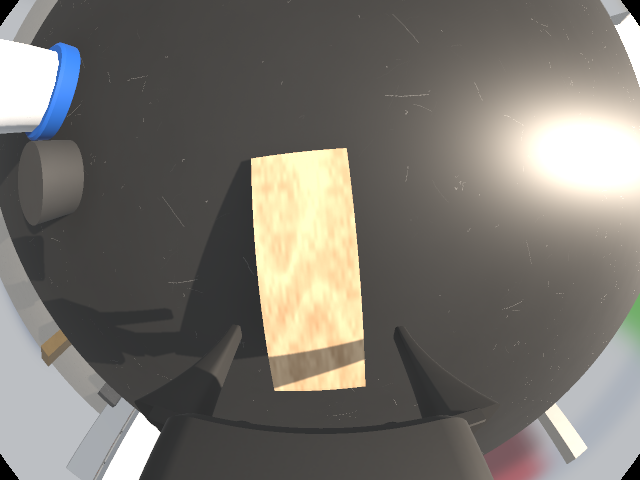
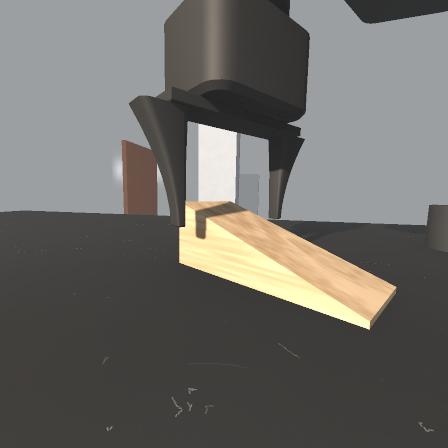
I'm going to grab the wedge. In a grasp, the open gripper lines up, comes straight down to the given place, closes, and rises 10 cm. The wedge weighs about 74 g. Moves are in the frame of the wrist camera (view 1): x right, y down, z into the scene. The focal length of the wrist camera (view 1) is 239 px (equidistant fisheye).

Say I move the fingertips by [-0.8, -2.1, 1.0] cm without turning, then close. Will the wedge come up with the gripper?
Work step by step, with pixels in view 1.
Open fingertips: [230, 286] and [375, 288]
Their height above the table: 1.3 cm
Way in: clear.
The fingers overlap it by 1.5 cm from their tips.
Width at the pads: 4.8 cm
Once gripped, the pads press on it about 5° from head-on.
Weight: about 74 g
Center of mass: [312, 299], 0.6 cm horizontally from the middle of where it's gripped
The pads can hold that.
Answer: Yes.

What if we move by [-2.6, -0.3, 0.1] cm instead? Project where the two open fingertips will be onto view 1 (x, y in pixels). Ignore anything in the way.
[196, 320] and [342, 328]
